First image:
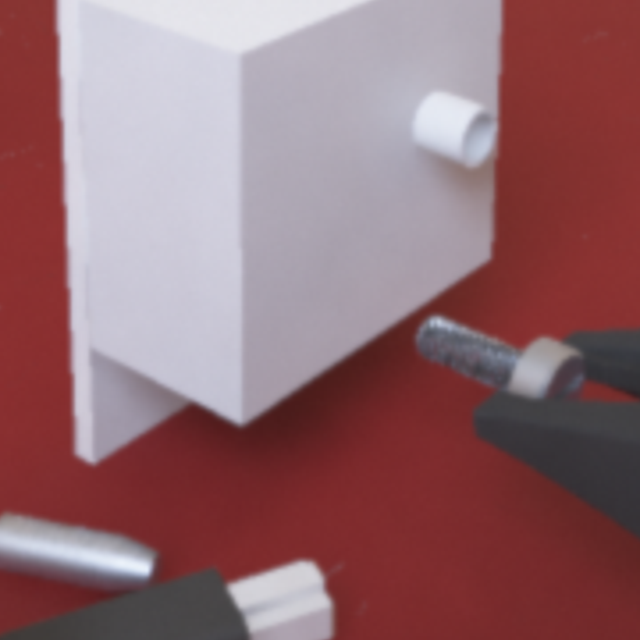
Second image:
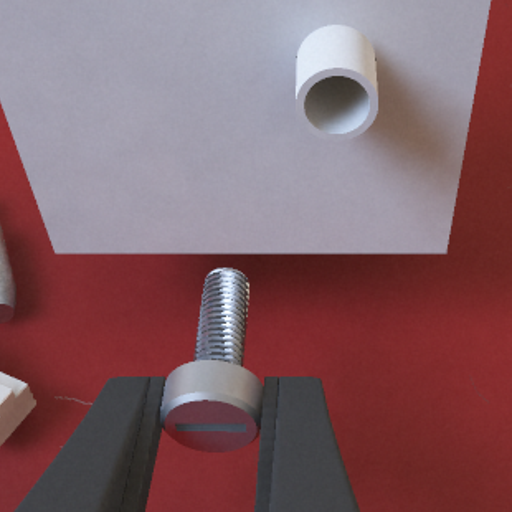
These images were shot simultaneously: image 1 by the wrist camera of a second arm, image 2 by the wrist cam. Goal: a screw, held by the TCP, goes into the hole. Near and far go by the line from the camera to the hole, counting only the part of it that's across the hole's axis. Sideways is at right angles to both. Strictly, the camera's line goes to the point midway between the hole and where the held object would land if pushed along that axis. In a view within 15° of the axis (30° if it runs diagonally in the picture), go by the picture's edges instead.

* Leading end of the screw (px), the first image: (429, 335)
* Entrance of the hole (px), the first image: (479, 137)
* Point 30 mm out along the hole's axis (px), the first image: (614, 185)
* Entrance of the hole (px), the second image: (337, 105)
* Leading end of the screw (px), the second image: (227, 283)
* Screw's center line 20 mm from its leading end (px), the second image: (216, 374)
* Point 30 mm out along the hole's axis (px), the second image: (340, 254)
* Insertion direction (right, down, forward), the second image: [0.00, -0.79, 0.61]
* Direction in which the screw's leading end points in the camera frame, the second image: [0.01, -0.78, 0.62]
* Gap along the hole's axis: 3 mm
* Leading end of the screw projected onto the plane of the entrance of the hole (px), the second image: (228, 269)
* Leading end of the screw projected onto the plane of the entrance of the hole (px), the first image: (414, 329)
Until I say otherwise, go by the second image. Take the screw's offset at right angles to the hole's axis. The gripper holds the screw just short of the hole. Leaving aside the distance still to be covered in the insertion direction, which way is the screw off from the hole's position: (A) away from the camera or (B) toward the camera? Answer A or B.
A
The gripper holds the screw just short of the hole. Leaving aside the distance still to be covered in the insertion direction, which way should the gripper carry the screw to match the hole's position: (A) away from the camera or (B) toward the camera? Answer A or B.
B
